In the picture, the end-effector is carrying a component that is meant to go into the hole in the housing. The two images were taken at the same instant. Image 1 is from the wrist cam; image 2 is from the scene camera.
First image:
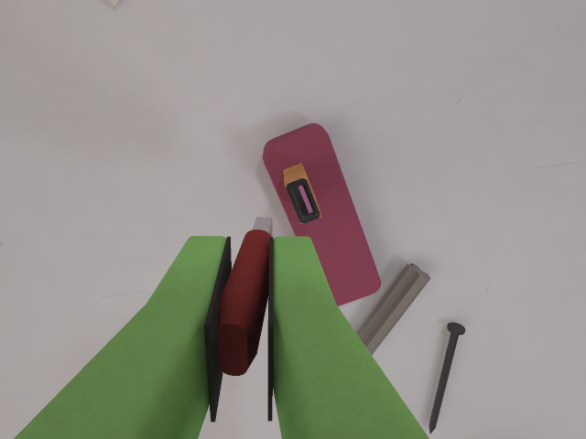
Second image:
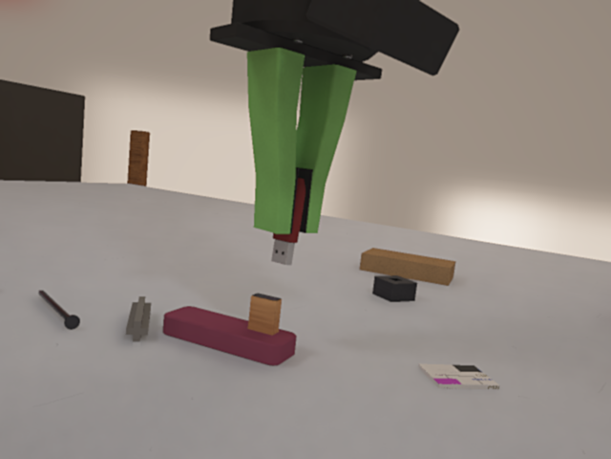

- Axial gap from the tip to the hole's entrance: 15.9 mm

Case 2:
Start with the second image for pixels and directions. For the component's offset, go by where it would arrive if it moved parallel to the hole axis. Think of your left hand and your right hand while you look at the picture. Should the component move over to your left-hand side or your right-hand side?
It should move over to the left-hand side.
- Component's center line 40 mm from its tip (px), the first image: (238, 330)
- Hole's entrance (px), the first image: (303, 201)
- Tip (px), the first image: (264, 236)
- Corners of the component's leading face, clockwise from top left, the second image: (270, 261), (277, 261), (291, 265), (285, 265)

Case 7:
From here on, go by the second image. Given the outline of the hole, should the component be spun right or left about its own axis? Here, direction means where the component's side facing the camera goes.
Right
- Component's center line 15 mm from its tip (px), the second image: (285, 235)
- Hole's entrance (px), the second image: (266, 297)

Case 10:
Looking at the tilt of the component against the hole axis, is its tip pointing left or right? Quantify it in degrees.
Left, 3°

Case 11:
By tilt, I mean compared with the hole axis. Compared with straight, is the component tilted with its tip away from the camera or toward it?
It's tilted with its tip toward the camera.

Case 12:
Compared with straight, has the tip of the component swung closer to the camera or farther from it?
closer
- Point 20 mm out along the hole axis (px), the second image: (270, 258)
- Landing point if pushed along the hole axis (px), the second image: (278, 292)
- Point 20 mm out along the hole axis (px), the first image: (308, 225)
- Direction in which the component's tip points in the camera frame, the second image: [-0.16, 0.99, 0.03]

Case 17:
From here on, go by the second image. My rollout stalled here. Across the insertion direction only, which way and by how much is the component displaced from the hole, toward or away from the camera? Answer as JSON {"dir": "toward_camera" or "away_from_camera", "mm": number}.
{"dir": "away_from_camera", "mm": 11.4}

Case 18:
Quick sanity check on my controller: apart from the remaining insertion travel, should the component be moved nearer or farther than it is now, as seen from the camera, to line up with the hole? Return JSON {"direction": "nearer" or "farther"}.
{"direction": "nearer"}
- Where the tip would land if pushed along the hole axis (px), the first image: (265, 215)
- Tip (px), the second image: (281, 263)
